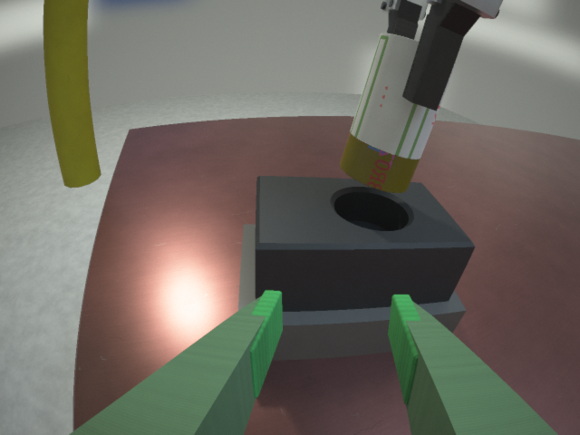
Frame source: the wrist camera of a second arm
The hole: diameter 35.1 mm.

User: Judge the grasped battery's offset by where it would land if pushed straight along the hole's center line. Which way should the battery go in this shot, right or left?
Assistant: It should go right.

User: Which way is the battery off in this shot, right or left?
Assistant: It's off to the left.

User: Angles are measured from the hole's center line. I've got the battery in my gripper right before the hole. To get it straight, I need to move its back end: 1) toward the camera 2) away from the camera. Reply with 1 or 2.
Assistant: 1

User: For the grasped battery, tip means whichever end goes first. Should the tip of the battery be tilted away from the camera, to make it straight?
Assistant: Yes

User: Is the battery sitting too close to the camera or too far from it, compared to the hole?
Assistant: Too far

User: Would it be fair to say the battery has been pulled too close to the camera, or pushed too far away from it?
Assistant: pushed
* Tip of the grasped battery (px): (373,175)
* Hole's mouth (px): (372,206)
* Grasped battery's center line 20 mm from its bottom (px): (388,135)
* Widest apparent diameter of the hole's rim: 77 px
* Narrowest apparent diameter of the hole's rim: 37 px
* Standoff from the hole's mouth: 12.1 mm
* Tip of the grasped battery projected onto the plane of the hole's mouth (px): (368,198)
